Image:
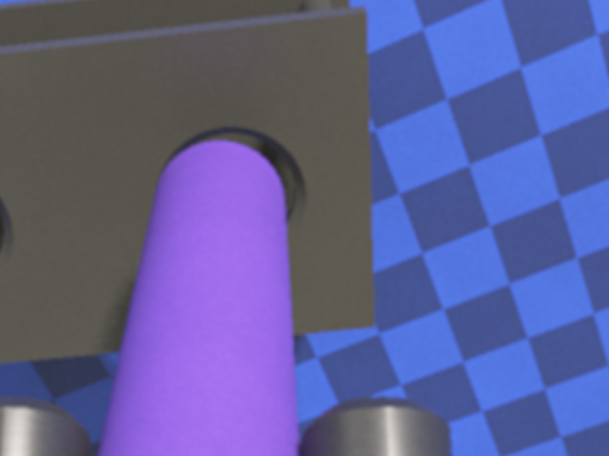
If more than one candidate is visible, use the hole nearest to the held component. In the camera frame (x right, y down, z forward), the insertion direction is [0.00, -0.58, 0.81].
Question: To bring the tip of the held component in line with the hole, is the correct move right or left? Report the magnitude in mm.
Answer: Right, 1.6 mm
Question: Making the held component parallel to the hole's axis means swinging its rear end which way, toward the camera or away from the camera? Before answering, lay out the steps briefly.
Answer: Leading end at x=219, y=200
50 mm back along its center line: x=206, y=366
If it were straight, that would be at x=227, y=396
The difference has a component of 29.4 px toward the camera
At about 8.07 px/mm, that's 29.4 / 8.07 = 3.6 mm
Its rear end leans asin(3.6 / 50) = 4° that way, so its leading end points away from the camera
Answer: Away
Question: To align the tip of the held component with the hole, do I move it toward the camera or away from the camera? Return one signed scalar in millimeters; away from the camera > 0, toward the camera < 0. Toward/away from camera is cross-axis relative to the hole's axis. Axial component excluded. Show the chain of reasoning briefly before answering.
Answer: Leading end at x=219, y=200, hole at x=230, y=200
Gap along the axis ≈ 15.9 mm
Pushed straight in, it lands at x=217, y=157
Its miss has a component of 43.7 px toward the camera
Scale that way ≈ 6.16 px/mm
Offset = 43.7 / 6.16 = 7.1 mm
Answer: 7.1
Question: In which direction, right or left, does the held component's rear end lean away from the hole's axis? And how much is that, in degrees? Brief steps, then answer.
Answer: Leading end at x=219, y=200
50 mm back along its center line: x=206, y=366
If it were straight, that would be at x=227, y=396
The difference has a component of 19.5 px left
At about 9.55 px/mm, that's 19.5 / 9.55 = 2.0 mm
Its rear end leans asin(2.0 / 50) = 2° that way, so its leading end points right
Answer: Left, 2°
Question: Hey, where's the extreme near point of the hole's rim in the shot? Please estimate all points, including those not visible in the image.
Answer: x=227, y=137
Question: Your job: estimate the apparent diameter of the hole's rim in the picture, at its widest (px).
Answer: 131 px
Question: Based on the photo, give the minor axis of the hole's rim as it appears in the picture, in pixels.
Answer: 122 px
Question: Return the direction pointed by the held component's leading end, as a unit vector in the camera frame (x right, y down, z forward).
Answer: [0.05, -0.52, 0.85]
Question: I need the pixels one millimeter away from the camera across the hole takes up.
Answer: 6.0
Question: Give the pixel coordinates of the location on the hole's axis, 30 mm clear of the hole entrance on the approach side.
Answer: x=235, y=292
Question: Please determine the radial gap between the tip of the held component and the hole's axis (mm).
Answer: 7.3 mm
